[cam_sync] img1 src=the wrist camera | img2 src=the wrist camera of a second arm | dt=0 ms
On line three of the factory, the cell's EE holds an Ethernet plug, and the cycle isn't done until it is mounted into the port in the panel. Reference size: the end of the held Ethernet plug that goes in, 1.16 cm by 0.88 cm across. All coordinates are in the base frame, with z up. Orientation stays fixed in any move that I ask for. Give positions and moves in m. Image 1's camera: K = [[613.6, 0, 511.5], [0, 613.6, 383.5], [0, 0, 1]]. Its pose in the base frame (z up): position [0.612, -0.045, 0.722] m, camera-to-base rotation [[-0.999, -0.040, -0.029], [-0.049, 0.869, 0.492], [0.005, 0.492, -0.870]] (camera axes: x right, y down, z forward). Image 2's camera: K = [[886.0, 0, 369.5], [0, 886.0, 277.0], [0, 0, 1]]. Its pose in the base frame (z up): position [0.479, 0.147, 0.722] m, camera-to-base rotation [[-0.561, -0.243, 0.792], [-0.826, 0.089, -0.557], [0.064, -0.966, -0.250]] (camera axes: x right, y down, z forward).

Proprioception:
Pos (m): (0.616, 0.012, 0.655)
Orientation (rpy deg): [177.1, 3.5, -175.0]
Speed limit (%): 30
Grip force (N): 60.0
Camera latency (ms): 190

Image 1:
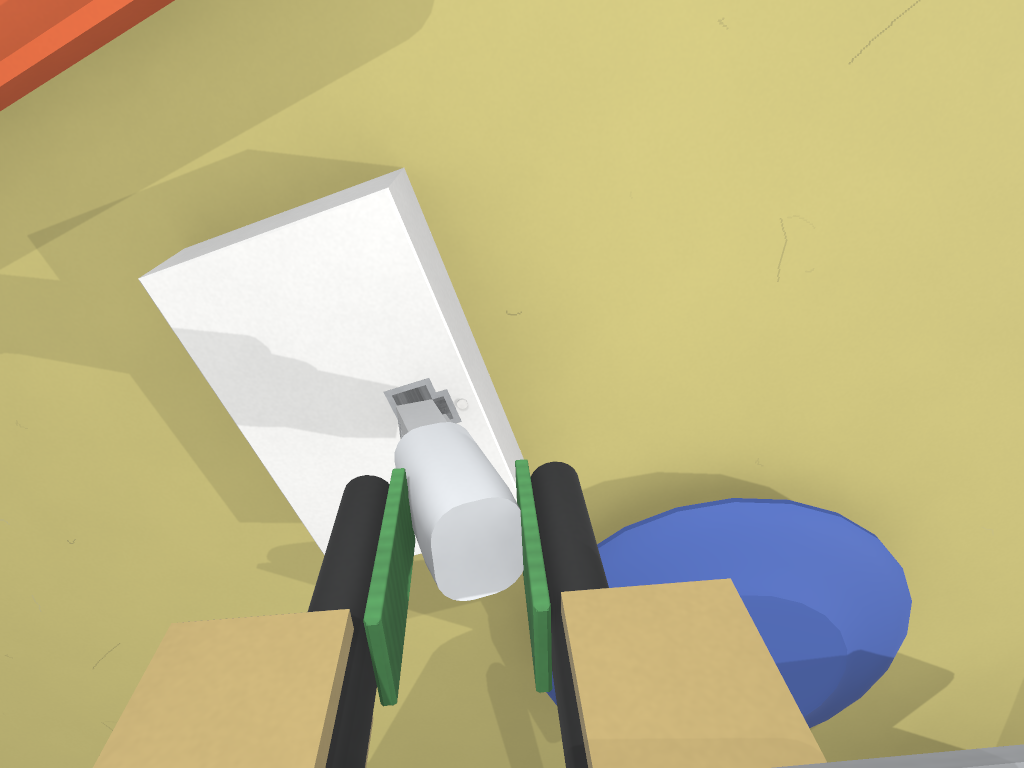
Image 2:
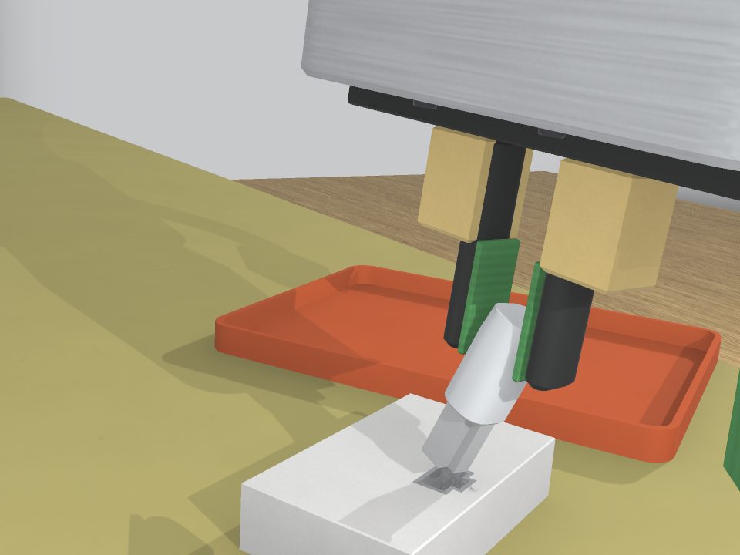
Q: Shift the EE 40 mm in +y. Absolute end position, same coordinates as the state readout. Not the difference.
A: (0.616, 0.052, 0.655)
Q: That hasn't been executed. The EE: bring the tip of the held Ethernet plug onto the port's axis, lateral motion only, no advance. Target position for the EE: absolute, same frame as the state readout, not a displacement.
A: (0.616, 0.012, 0.655)
